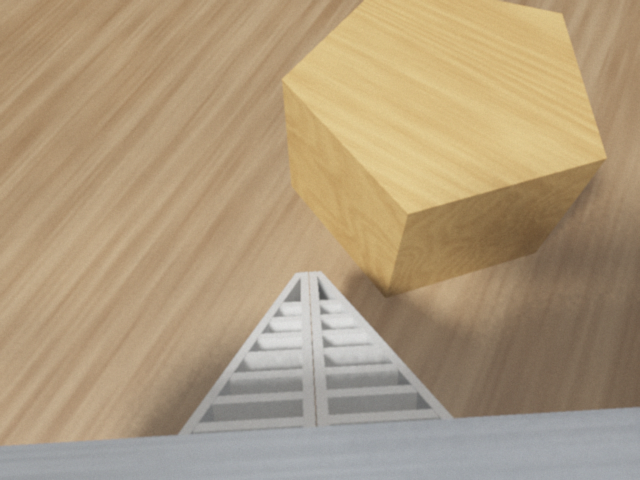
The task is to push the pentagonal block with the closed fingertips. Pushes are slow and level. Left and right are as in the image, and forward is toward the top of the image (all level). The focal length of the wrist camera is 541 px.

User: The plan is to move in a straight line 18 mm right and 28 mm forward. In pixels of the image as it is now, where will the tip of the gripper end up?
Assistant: (385, 197)

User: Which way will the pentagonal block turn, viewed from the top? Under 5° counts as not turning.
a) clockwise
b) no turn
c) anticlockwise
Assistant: b

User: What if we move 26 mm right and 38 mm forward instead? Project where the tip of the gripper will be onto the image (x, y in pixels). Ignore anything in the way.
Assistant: (417, 163)

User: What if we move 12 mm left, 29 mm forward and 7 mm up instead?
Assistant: (256, 177)

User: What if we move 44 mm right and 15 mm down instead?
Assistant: (498, 331)
